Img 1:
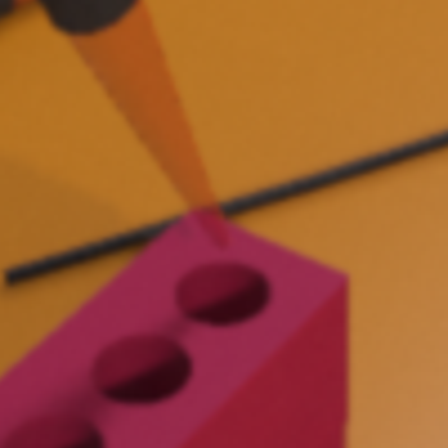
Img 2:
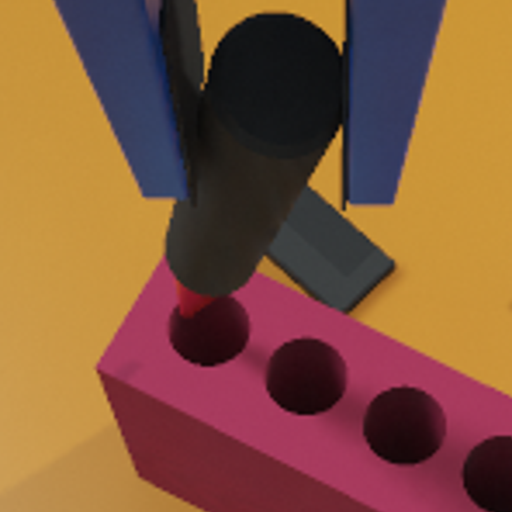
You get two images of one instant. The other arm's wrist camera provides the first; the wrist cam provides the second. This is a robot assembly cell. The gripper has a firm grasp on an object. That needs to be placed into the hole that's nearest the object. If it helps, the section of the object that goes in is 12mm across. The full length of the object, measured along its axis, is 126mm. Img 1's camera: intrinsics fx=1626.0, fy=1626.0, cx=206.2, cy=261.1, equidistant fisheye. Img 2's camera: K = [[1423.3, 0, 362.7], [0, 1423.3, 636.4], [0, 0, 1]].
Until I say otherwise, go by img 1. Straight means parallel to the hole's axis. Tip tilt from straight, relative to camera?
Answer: 7° away from the camera.
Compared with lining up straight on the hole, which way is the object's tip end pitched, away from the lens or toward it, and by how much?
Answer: Away from the lens, 7°
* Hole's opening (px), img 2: x=209, y=327
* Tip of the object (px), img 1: x=224, y=244
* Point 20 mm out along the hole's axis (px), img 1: x=216, y=193
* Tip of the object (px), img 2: x=186, y=310
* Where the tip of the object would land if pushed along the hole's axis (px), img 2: x=190, y=327
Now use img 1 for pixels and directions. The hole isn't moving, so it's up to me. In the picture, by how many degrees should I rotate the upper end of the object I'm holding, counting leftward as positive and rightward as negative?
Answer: -17°
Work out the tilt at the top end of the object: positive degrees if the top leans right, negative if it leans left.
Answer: -17°
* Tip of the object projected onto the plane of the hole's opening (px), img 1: x=226, y=278
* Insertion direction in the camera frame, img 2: [-0.02, 0.22, 0.97]
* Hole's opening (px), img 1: x=222, y=293
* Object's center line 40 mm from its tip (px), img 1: x=129, y=63
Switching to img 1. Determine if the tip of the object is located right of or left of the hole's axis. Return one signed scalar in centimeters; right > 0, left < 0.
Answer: 0.07
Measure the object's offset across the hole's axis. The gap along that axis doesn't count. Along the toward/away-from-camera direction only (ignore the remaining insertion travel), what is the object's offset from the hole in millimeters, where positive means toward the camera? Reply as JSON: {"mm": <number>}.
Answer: {"mm": -3.5}
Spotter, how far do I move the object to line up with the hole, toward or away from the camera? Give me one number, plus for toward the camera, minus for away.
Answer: +3.5 mm
